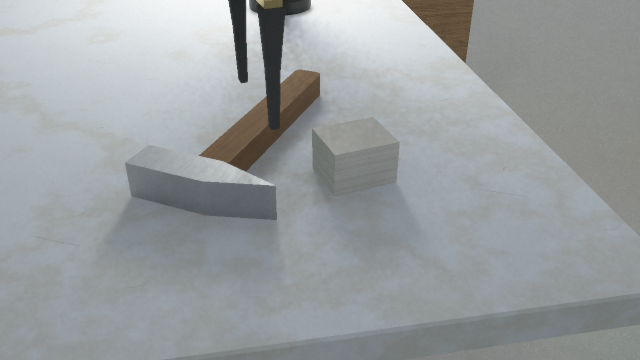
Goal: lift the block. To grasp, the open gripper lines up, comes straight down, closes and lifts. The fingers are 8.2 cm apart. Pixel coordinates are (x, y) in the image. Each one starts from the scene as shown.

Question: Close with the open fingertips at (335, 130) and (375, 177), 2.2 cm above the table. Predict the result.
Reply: It's held firmly, and lifts cleanly.

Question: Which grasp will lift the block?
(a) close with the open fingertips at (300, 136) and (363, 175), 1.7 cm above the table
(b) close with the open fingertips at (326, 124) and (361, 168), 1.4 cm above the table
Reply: (a)

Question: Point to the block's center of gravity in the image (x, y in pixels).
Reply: (354, 155)

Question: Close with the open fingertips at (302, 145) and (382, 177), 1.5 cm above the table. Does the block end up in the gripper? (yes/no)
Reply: yes

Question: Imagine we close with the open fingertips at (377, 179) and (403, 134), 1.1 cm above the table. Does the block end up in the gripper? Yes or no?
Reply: No

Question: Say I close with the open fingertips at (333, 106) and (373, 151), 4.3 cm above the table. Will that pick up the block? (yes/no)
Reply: no

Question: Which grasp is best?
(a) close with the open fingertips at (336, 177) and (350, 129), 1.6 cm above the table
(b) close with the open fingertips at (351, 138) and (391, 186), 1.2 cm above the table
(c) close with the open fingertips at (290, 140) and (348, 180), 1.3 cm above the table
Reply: (b)

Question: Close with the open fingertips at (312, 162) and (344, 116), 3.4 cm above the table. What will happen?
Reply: It slips out as the fingers close.

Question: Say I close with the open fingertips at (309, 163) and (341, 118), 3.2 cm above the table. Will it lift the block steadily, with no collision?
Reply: No.
